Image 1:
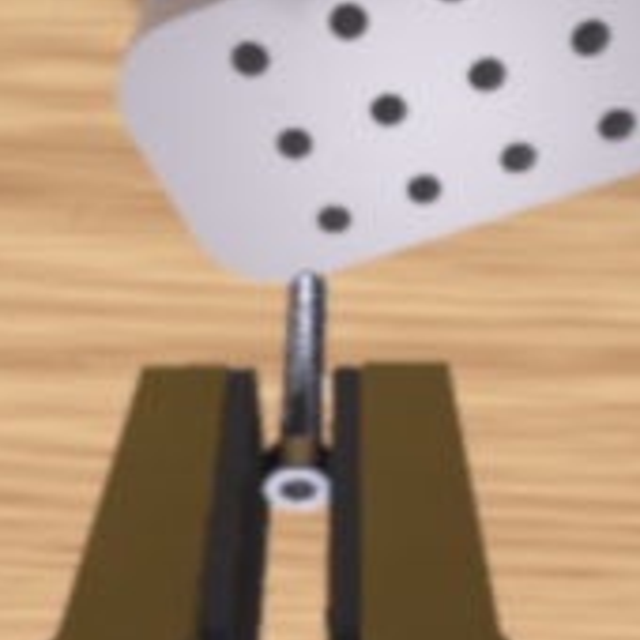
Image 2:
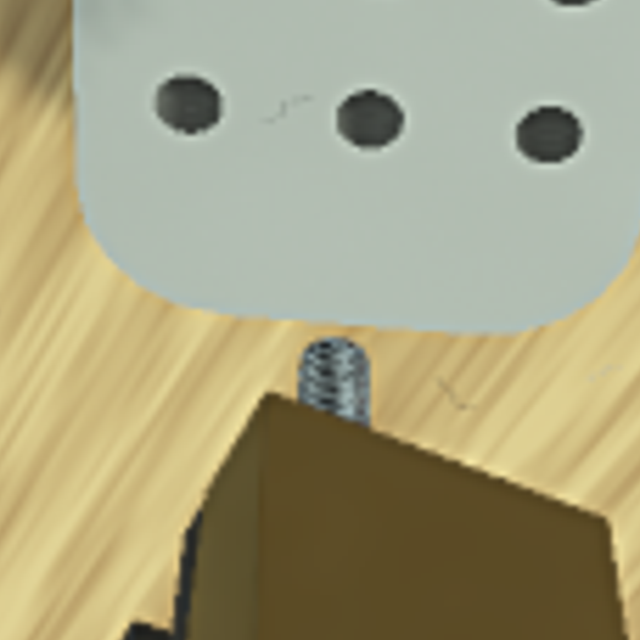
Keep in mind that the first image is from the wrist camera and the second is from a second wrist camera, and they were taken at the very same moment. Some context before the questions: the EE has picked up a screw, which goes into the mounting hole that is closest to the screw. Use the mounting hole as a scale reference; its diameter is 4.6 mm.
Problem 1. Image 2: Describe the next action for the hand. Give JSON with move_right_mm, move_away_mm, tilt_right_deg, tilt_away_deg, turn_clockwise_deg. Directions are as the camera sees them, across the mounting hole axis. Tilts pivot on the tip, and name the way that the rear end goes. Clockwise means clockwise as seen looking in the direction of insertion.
{"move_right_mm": 1.4, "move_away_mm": 3.7, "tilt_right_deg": -2, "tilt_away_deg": -1, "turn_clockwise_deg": 0}
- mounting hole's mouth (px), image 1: (294, 143)
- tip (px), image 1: (308, 285)
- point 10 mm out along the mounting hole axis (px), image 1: (290, 191)
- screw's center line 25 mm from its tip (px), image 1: (298, 484)
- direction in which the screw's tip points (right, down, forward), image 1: [0.01, -0.70, 0.72]
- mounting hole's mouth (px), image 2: (369, 120)
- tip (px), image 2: (334, 361)
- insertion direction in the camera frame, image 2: [0.01, -0.67, 0.74]
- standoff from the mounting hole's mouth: 30.1 mm
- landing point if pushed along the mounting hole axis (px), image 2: (351, 70)
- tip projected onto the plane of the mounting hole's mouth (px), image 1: (317, 123)
